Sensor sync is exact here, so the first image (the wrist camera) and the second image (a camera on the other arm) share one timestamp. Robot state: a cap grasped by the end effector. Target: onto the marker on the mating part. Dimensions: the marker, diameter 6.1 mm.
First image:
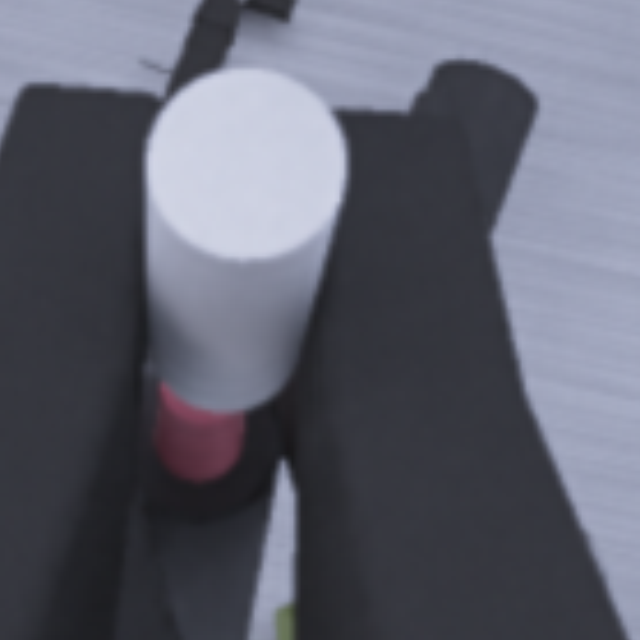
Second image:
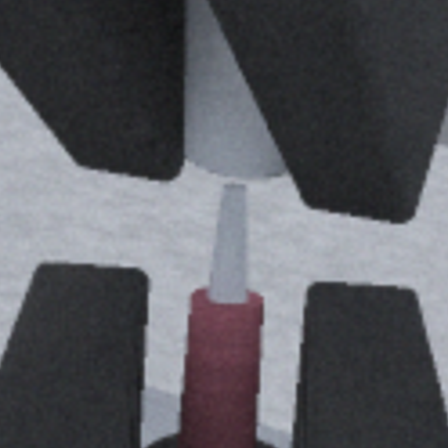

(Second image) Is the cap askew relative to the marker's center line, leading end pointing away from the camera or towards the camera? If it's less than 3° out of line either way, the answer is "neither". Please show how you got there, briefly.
If it were straight, the cap would be seen about 76° from end-on
It's seen about 69° from end-on
Its tail end leans 76 - 69 = 7° towards the camera, so its leading end points away from the camera
Answer: Away

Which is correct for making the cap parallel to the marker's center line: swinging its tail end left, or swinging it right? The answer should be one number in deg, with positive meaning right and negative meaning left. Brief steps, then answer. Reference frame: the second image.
Leading end at (248, 156)
10 mm back along its center line: (252, 24)
If it were straight, that would be at (258, 21)
The difference has a component of 5.6 px left
At about 14.11 px/mm, that's 5.6 / 14.11 = 0.4 mm
Its tail end leans asin(0.4 / 10) = 2° that way, so its leading end points right
Answer: +2

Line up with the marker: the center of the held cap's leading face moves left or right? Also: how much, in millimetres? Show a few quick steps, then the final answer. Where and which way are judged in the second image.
Leading end at (248, 156), marker at (235, 186)
Gap along the axis ≈ 2.6 mm
Pushed straight on, it lands at (246, 190)
Its miss has a component of 10.8 px right
Scale that way ≈ 13.68 px/mm
Offset = 10.8 / 13.68 = 0.8 mm
Answer: Left, 0.8 mm

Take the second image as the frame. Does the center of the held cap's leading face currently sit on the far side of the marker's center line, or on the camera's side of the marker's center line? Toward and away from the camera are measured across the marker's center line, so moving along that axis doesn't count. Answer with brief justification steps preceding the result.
The second image: leading end at (248, 156), marker at (235, 186)
The first image: leading end at (224, 337), marker at (206, 341)
Let g be the gap along the axis, d the offset away from the second image's camera, and s the offset to the right in the second image
s ≈ 0.8 mm
In the second image it looks 2.2 mm out along the axis: 0.97 g + 0.26 d = 2.2
In the first image it looks 0.3 mm out along the axis: 0.31 g + 0.89 d + 0.34 s = 0.3
Solving: g = 2.5 mm, d = -0.8 mm
Answer: Camera's side
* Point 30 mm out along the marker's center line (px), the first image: (222, 164)
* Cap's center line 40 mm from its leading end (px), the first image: (245, 173)
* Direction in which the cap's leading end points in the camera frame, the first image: [-0.14, 0.28, 0.95]
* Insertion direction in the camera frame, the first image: [-0.14, 0.39, 0.91]
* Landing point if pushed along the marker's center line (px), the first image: (223, 350)
